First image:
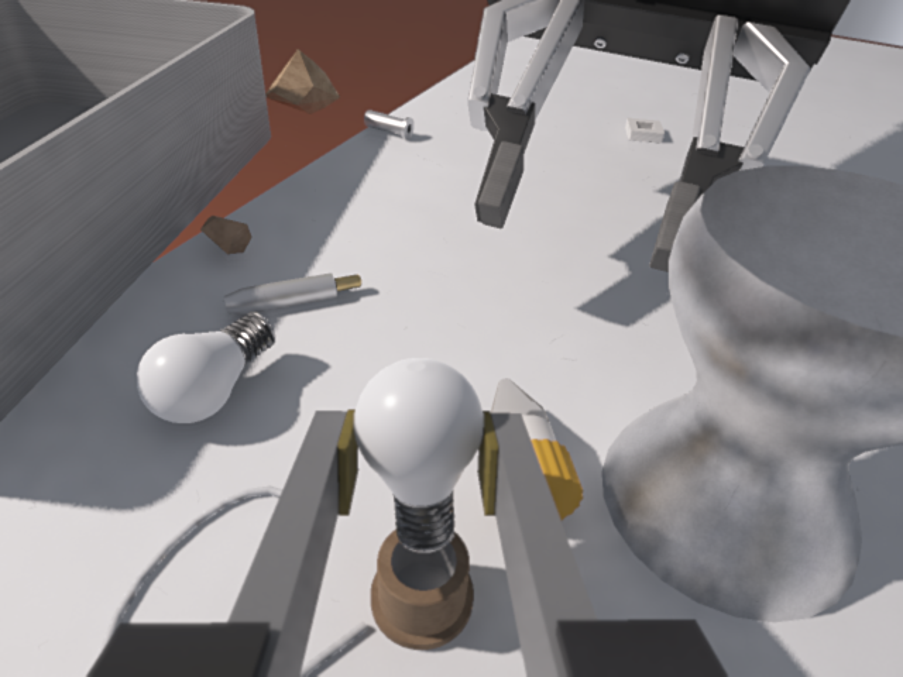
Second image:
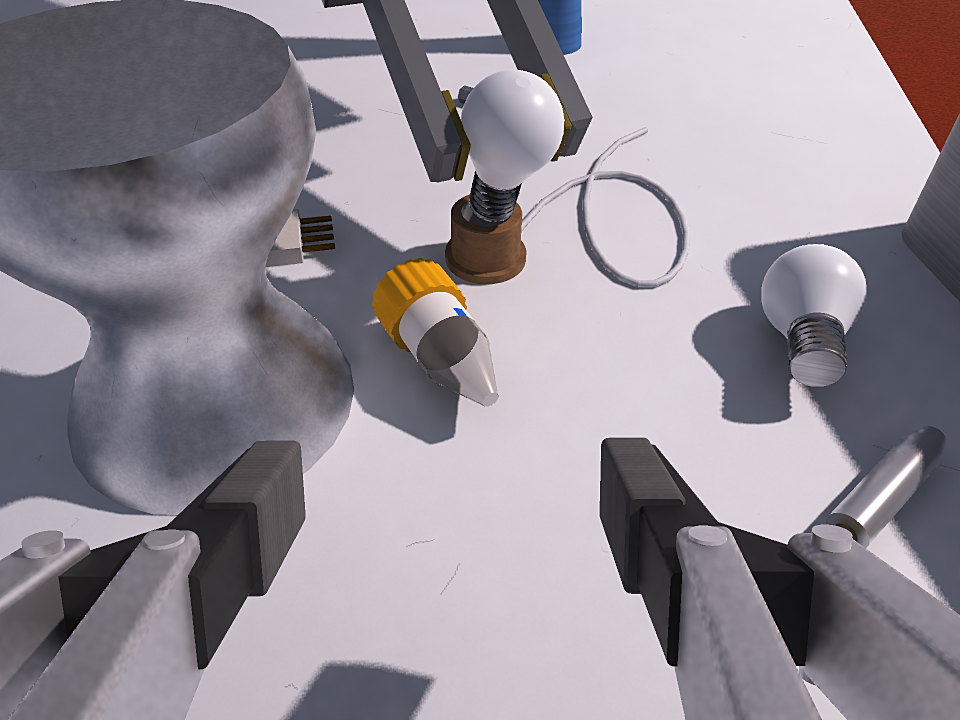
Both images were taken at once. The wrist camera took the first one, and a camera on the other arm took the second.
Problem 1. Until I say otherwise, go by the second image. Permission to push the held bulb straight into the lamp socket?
Not yet. Tilt the held bulb's top 9° to the left and 12° further from the camera, pivoting on its lower end. Move the held bulb 1 mm to the left and 4 mm further from the camera. Then slide it straight in.
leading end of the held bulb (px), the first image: [425, 532]
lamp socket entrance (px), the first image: [423, 559]
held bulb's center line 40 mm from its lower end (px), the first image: [416, 384]
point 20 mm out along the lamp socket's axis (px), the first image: [425, 509]
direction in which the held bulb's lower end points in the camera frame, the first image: [0.02, 0.90, 0.44]
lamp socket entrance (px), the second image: [486, 211]
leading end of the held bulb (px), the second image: [491, 205]
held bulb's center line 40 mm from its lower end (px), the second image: [519, 95]
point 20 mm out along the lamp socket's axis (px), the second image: [487, 152]
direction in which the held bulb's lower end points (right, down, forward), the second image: [-0.17, 0.53, 0.83]
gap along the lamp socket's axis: 5 mm
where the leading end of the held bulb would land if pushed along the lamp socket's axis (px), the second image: [490, 219]
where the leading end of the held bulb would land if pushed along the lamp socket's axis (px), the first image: [425, 543]
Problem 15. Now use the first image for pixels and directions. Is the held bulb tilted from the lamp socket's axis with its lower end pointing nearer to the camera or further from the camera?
nearer
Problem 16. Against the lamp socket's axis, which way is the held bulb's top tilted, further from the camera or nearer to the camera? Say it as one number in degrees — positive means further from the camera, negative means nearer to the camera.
14
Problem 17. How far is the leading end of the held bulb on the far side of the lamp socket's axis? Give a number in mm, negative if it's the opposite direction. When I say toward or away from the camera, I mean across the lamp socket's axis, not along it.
4
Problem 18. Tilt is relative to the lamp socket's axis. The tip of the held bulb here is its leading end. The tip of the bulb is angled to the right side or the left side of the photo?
It is angled to the right side.
